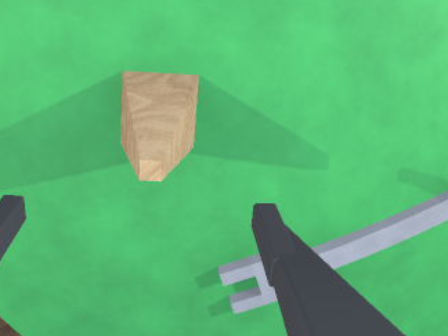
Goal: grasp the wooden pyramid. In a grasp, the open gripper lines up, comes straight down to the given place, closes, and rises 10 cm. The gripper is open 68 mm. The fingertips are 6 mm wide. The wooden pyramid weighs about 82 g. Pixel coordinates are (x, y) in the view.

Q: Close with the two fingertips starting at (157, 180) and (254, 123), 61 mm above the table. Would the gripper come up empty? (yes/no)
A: yes
